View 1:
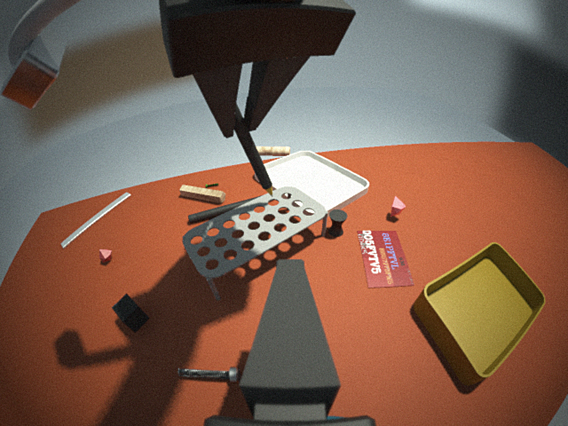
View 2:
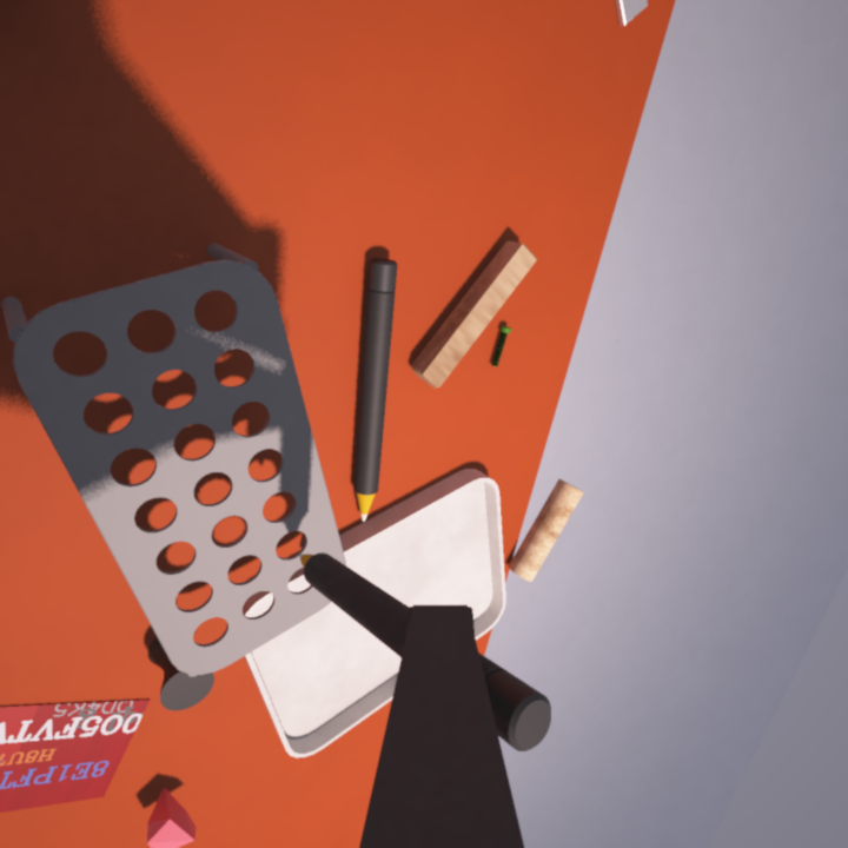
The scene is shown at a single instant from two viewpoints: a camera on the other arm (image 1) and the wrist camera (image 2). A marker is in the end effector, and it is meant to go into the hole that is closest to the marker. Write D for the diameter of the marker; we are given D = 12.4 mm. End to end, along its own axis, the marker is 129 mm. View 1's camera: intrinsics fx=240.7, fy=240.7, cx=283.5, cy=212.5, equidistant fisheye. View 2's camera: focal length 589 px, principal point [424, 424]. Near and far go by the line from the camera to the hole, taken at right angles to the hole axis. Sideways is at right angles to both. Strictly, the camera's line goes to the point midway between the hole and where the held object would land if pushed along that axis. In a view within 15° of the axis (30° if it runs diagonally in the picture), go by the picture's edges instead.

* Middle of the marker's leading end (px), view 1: [272, 196]
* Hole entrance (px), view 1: [273, 202]
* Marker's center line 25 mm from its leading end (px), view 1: [265, 181]
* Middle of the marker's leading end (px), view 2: [300, 555]
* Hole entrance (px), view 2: [291, 545]
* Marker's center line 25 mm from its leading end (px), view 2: [327, 574]
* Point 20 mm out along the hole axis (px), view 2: [313, 573]
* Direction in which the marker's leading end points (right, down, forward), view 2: [-0.55, -0.09, 0.83]
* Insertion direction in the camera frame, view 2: [-0.58, -0.37, 0.73]
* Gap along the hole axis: 8.3 mm
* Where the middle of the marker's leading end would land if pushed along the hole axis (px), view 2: [291, 544]
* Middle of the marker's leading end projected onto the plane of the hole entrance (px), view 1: [272, 202]

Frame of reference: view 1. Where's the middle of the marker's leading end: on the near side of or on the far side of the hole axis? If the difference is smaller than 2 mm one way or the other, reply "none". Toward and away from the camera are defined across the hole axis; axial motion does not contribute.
none

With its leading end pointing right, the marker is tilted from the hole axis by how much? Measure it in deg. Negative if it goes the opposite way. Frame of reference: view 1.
16

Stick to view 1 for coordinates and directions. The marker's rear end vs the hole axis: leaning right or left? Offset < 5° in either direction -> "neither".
Left

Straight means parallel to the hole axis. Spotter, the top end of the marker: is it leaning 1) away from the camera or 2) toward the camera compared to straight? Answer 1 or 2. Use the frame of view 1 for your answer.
2

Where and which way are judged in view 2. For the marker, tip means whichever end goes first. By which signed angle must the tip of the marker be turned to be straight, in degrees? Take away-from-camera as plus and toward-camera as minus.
-16°
